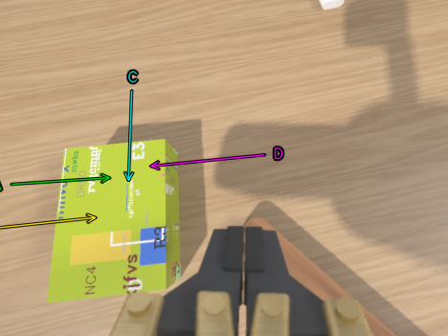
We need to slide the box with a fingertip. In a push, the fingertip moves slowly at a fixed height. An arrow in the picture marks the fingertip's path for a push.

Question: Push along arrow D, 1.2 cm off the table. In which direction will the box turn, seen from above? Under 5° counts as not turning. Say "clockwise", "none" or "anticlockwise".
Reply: anticlockwise

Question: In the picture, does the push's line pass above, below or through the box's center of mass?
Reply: Above it

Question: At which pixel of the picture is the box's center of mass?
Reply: (123, 214)

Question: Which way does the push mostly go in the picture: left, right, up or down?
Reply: left

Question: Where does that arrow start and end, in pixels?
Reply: From (264, 154) to (151, 166)
